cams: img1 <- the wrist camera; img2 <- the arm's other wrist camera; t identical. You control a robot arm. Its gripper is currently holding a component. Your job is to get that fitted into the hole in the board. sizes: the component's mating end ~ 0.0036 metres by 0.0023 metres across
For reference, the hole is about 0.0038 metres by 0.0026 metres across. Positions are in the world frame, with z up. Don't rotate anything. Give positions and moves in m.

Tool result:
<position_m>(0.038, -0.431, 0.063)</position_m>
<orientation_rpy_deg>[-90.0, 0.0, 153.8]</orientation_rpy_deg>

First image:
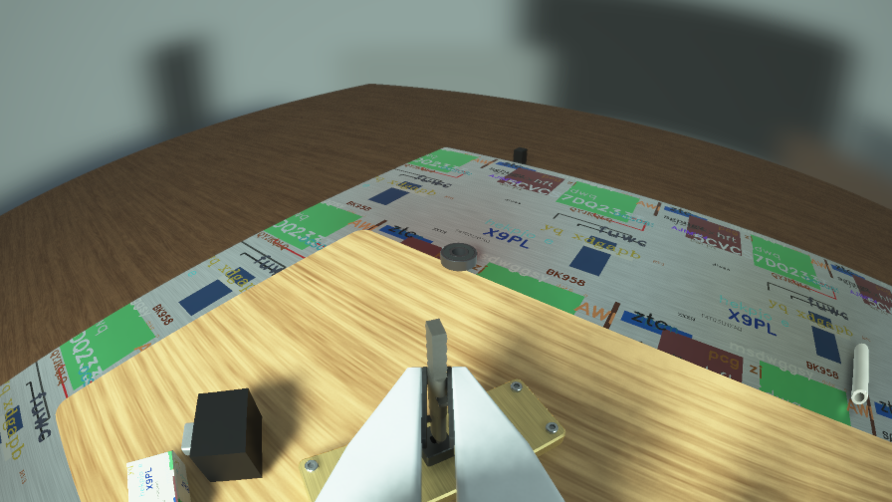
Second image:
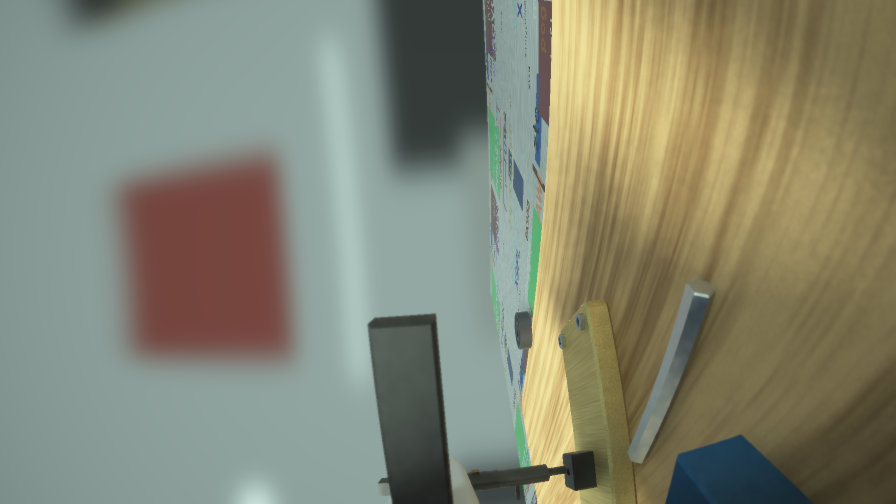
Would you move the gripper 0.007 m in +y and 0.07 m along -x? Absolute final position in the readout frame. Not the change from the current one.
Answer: (-0.032, -0.424, 0.063)
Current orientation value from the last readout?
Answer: [-90.0, 0.0, 153.8]
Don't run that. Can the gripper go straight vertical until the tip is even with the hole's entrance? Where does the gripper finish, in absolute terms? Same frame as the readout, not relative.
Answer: (0.038, -0.431, 0.062)
